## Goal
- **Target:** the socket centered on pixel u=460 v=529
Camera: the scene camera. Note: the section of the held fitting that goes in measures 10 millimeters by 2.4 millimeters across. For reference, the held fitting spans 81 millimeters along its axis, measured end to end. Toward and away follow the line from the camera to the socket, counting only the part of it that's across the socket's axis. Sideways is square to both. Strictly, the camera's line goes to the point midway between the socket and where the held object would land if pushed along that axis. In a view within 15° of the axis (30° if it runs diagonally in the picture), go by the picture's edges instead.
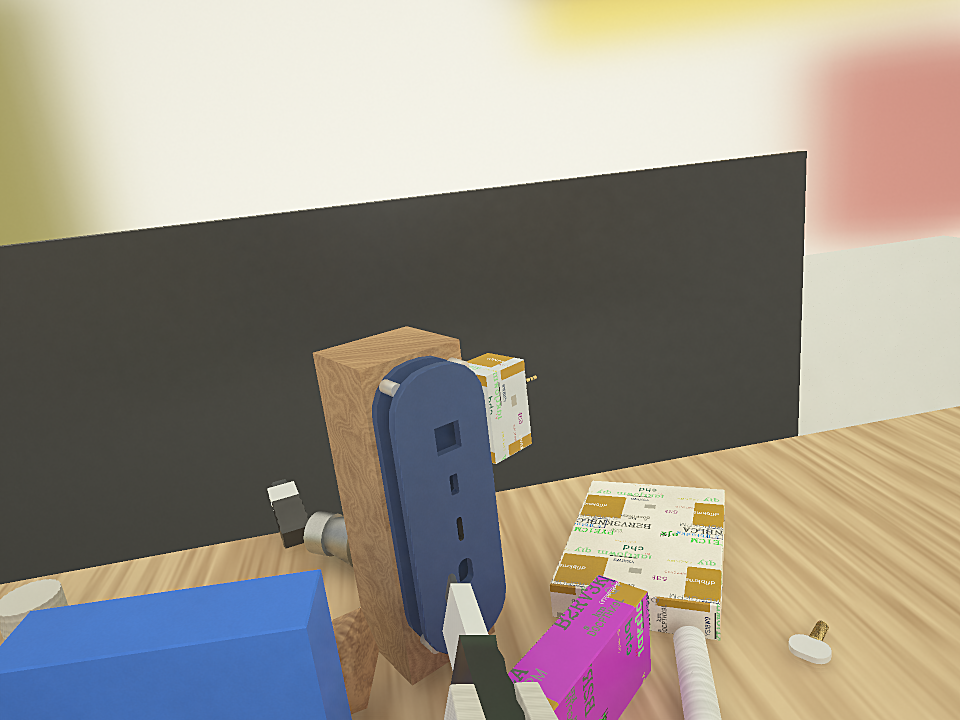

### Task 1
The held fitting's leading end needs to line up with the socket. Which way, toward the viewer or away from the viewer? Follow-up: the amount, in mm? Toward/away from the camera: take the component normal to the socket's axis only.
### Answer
14.8 mm away
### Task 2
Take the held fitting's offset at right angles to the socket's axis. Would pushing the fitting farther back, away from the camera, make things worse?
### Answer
No
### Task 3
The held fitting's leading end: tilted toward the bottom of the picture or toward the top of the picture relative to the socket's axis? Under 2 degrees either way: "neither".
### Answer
up
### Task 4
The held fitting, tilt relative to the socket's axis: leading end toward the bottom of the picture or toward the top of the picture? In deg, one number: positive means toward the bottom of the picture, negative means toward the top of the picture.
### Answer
-19
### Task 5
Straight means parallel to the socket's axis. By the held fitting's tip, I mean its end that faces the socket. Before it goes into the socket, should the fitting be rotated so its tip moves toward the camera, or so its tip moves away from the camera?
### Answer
It should be rotated so its tip moves toward the camera.
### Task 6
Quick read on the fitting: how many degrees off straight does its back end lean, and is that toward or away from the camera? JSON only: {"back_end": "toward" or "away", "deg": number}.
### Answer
{"back_end": "toward", "deg": 17}
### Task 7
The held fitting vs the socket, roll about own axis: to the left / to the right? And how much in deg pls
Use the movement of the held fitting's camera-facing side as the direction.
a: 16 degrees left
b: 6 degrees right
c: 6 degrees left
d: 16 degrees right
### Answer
d
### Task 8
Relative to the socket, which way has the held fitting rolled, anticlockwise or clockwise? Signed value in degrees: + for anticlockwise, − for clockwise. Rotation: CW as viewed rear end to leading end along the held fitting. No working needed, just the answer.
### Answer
-16
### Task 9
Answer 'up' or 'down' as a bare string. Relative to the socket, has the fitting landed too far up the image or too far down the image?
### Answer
down
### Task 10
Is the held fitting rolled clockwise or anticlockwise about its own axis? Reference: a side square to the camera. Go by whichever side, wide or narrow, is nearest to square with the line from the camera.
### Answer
clockwise
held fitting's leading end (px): (449,586)
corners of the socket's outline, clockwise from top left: (456,518), (461,516), (464,538), (459,541)
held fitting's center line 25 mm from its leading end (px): (464,633)
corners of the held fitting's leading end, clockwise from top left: (448,573), (455,573), (451,598), (444,598)
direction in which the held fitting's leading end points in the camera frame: [-0.23, -0.25, 0.94]
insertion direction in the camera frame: [-0.63, -0.16, 0.76]
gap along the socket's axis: 26.0 mm
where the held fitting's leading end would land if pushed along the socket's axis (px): (408,555)
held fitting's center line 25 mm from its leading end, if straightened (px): (496,620)
